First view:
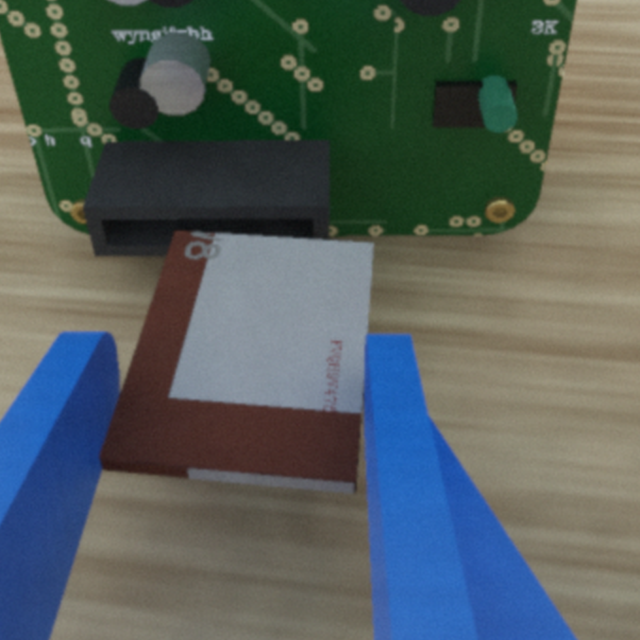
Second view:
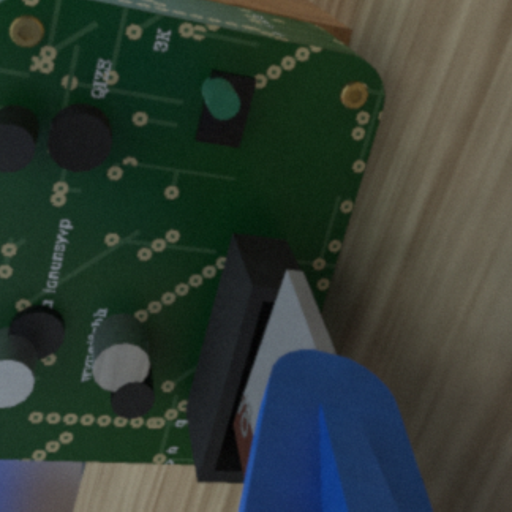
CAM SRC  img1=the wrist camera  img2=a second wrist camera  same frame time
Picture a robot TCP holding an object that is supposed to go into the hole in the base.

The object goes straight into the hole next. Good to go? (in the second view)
No. Swing the object's rear end 2 degrees right and 4 degrees closer to the camera, pivoting on its leading end. Move the object 3.1 mm left and 7.9 mm farther from the camera. Then slide it straight in.

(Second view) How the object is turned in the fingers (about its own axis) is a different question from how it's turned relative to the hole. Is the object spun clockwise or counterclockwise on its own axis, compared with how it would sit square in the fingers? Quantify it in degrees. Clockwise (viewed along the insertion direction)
0 degrees
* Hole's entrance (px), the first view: (208, 232)
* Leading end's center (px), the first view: (273, 242)
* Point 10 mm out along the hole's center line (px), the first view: (198, 290)
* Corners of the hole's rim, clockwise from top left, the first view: (100, 219), (313, 218), (314, 245), (107, 245)
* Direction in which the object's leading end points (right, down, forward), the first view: [0.11, -0.64, 0.76]
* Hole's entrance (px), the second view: (253, 389)
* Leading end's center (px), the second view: (266, 349)
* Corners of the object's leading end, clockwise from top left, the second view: (286, 268), (302, 270), (248, 423), (233, 422)
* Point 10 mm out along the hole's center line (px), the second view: (270, 447)
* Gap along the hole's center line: 3.1 mm
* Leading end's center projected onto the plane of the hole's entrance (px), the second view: (261, 333)
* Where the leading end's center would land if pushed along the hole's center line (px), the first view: (275, 225)
